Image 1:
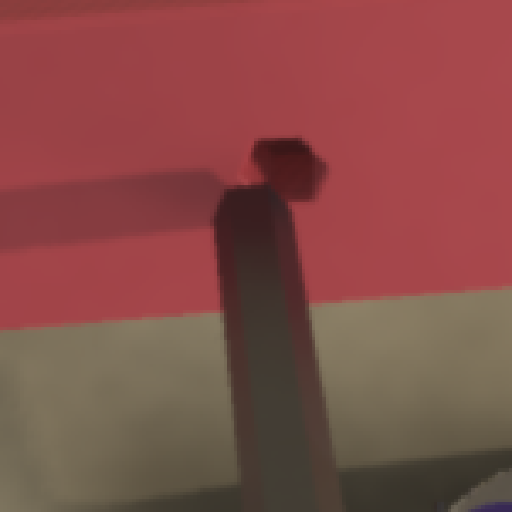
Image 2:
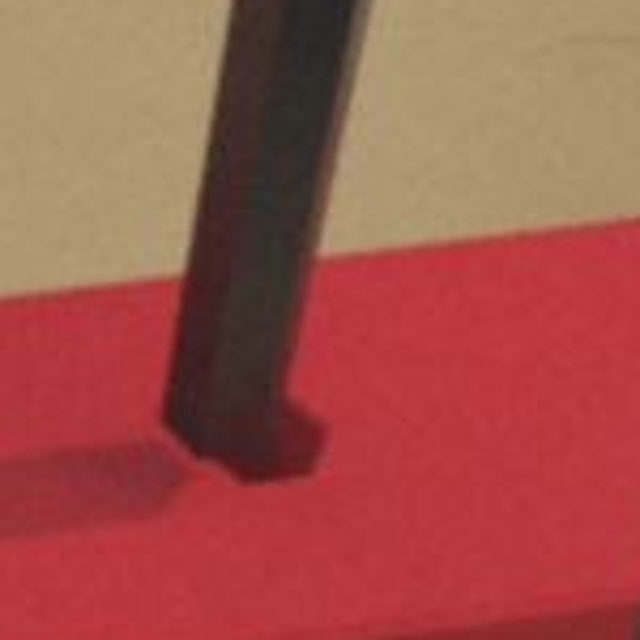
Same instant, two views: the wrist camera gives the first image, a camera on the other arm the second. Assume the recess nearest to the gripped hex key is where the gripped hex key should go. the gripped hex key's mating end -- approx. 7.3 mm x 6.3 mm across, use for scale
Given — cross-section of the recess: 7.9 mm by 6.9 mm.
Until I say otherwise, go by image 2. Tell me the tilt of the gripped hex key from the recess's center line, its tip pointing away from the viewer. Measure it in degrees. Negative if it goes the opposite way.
-2

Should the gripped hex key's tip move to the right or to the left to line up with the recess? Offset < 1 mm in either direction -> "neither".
right

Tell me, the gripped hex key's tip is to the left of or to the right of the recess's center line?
left

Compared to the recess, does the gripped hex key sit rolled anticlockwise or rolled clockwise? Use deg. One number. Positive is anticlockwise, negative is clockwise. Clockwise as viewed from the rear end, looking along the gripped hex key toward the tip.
-3

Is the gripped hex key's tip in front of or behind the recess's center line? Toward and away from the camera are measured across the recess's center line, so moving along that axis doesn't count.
in front

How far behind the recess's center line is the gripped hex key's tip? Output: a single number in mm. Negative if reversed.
-2

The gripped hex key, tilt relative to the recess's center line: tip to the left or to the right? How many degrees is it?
8° left

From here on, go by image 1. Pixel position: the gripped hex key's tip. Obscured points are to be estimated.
(251, 211)

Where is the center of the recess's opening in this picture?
(283, 173)

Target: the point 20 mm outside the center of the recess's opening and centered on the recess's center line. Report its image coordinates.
(272, 308)

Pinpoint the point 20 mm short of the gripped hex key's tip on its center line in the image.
(270, 345)

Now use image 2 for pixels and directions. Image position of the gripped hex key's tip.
(218, 427)

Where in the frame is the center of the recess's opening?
(263, 437)

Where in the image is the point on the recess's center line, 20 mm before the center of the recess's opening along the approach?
(270, 178)

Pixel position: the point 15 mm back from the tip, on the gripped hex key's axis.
(257, 228)

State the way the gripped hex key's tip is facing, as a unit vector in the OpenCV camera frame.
[-0.12, 0.73, 0.67]

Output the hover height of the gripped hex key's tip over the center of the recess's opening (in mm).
3

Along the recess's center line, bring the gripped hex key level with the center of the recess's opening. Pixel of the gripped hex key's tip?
(218, 464)

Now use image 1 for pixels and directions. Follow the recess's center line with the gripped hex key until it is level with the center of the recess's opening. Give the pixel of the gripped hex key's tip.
(253, 192)

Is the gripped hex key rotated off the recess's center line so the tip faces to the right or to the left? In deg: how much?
8° left

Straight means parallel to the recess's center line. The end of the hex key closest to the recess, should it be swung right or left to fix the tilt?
It should be swung right.

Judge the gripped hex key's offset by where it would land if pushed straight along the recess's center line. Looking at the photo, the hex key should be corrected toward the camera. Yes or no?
Yes

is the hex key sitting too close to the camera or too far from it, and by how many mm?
too far from the camera, 3 mm
